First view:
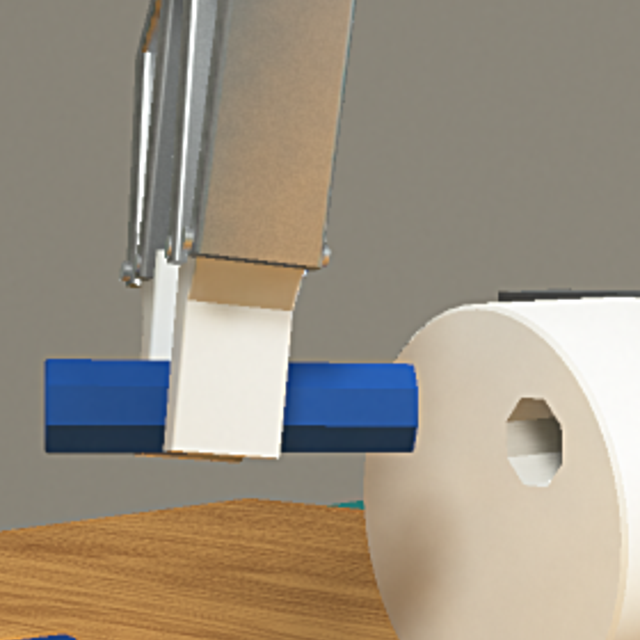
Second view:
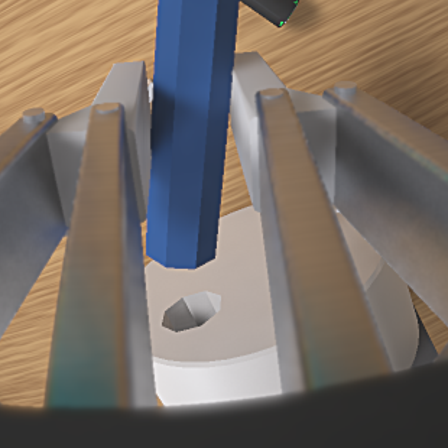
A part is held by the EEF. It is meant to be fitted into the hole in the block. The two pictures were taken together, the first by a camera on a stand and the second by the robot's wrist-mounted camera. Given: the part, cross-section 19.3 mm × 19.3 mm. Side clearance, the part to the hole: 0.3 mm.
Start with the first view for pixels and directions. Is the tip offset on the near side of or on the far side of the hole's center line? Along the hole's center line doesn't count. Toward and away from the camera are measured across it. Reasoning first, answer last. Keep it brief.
The first view: tip at (411, 408), hole at (534, 442)
The second view: tip at (180, 250), hole at (191, 310)
Let g be the gap along the axis, d the offset away from the first view's camera, and s the offset downward in the first view
s ≈ -10.1 mm
In the first view it looks 25.6 mm out along the axis: 0.79 g + 0.62 d + 0.01 s = 25.6
In the second view it looks 5.0 mm across the axis (right is positive): 0.97 d + 0.23 s = 5.0
Solving: g = 26.6 mm, d = 7.5 mm
=> Far side
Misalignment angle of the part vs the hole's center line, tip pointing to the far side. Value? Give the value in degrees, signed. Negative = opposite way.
-26
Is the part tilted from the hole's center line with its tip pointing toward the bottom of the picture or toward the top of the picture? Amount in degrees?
Down, 6 degrees
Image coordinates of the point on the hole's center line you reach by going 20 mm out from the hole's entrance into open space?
(461, 450)
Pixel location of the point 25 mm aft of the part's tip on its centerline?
(294, 408)
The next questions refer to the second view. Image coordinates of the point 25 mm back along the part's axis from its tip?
(185, 172)
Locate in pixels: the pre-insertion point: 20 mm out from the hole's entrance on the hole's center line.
(166, 261)
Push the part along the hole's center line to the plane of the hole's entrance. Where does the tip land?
(215, 320)
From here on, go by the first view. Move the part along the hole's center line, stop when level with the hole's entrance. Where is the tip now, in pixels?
(508, 400)
